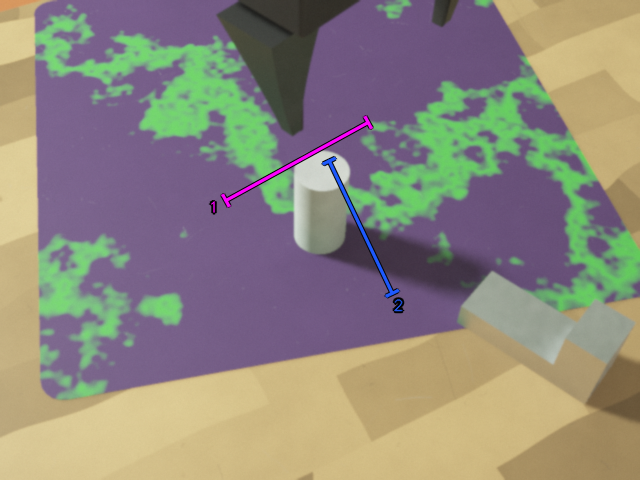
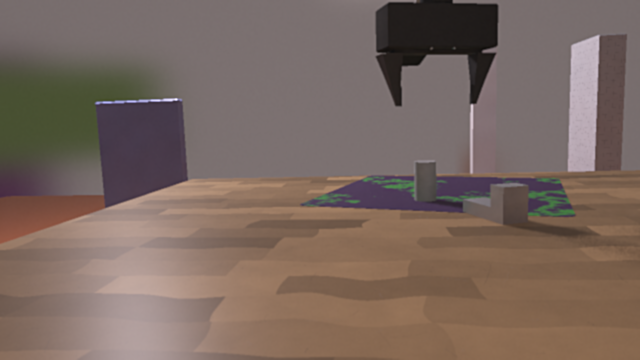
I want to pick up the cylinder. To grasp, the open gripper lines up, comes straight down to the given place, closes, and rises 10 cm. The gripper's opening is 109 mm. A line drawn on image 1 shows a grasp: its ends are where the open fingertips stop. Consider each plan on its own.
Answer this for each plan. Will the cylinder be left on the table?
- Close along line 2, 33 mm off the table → Yes
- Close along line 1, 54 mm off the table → Yes
